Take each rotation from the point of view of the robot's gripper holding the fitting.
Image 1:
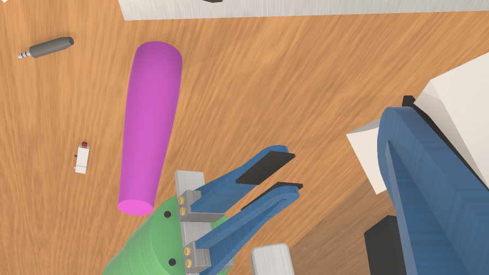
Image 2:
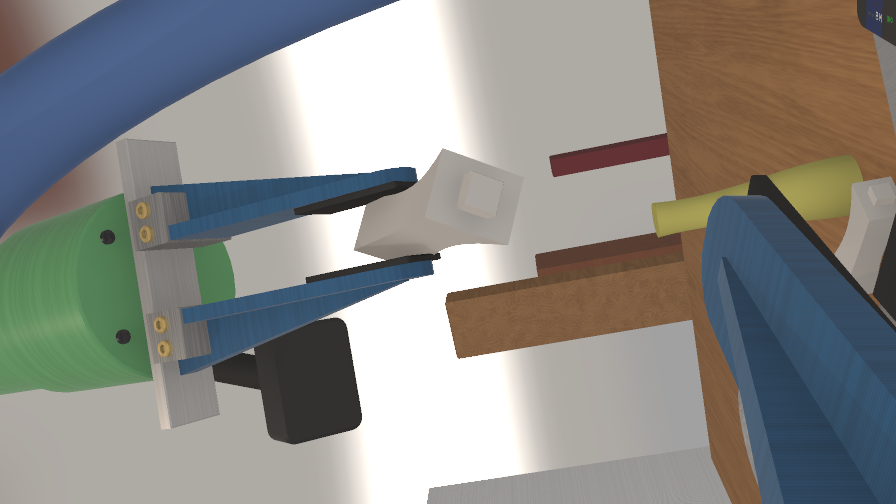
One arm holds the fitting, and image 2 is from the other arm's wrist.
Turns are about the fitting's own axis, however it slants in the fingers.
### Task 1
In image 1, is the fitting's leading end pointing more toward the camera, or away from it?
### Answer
away

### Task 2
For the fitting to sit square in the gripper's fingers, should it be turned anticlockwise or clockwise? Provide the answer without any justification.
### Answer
clockwise
